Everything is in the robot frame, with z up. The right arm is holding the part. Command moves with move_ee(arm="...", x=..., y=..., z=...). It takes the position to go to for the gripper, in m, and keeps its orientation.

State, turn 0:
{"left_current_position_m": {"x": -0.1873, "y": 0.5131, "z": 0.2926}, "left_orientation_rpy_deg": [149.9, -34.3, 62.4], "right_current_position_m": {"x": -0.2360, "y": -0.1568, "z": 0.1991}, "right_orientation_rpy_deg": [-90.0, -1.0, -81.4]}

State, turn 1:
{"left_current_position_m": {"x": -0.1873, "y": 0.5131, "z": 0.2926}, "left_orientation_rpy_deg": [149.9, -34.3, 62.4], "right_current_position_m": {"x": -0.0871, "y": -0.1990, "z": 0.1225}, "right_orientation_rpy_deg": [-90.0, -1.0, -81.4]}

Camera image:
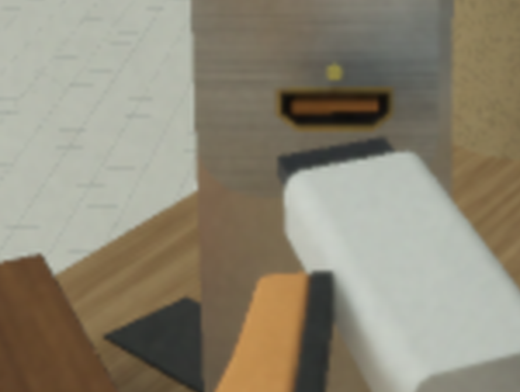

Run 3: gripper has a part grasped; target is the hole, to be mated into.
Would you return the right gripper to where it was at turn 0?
move_ee(arm="right", x=-0.2360, y=-0.1568, z=0.1991)
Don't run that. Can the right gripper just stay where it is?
move_ee(arm="right", x=-0.0871, y=-0.1990, z=0.1225)
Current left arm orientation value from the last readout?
[149.9, -34.3, 62.4]
